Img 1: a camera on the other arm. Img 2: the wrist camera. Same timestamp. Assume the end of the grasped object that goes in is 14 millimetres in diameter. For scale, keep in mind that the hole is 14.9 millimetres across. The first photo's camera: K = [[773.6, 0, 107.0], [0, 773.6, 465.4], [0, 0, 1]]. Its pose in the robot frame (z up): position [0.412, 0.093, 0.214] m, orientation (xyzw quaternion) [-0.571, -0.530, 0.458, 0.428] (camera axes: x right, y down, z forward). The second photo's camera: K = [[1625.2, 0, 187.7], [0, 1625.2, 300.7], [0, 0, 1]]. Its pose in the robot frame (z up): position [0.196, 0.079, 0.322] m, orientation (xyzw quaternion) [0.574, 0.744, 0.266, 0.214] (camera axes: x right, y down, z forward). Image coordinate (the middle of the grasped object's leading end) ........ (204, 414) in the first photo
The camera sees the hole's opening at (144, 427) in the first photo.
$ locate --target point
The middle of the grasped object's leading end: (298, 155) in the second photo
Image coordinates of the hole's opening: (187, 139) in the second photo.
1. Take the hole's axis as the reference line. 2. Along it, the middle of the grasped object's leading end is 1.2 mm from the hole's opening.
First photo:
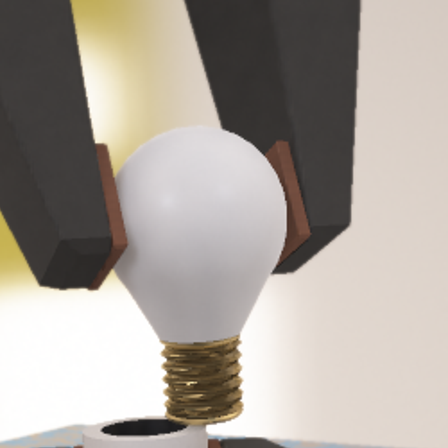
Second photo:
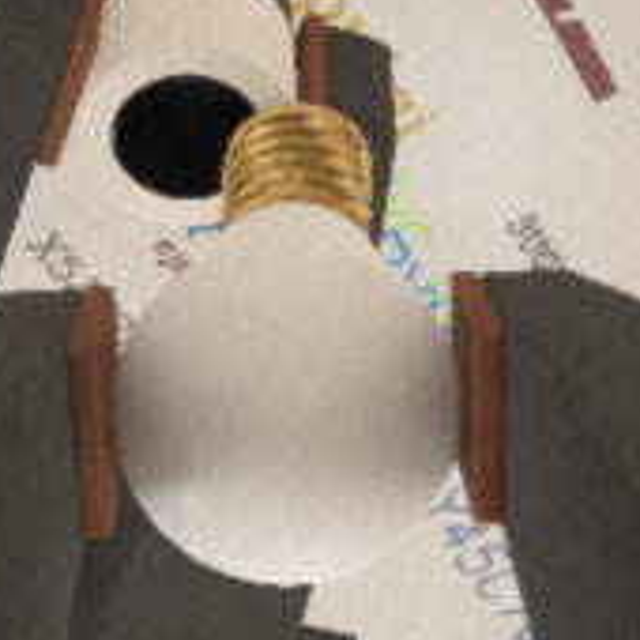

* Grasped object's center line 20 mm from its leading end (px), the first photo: (197, 296)
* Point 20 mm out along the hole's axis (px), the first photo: (137, 307)
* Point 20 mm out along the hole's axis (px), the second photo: (183, 273)
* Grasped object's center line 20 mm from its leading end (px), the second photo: (290, 308)
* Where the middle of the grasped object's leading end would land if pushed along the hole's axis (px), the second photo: (297, 147)
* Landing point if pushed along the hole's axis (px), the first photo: (204, 421)
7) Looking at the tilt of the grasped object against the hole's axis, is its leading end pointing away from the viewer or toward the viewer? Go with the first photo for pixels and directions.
Away
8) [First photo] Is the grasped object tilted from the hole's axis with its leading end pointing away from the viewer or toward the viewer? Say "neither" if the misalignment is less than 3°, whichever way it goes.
Away
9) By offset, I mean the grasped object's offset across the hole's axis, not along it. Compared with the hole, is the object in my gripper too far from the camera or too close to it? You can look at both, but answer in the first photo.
It's too far from the camera.
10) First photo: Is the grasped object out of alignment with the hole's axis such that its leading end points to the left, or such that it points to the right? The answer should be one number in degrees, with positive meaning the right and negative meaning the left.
1
